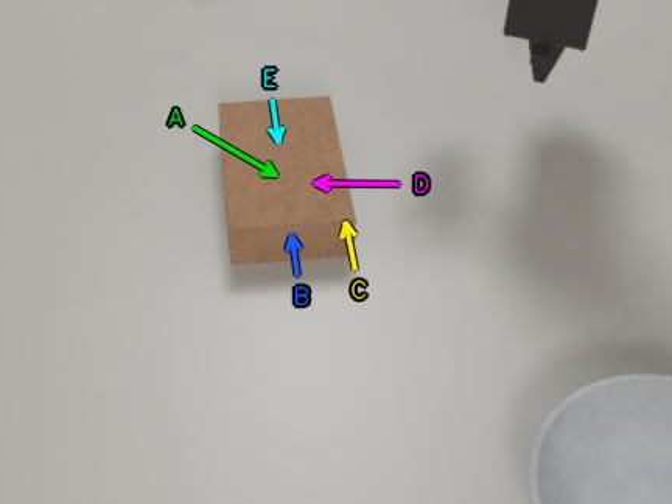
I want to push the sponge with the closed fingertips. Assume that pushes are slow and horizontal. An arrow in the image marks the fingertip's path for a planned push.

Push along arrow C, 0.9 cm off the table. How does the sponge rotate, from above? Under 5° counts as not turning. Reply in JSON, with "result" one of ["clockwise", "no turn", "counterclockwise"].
{"result": "counterclockwise"}
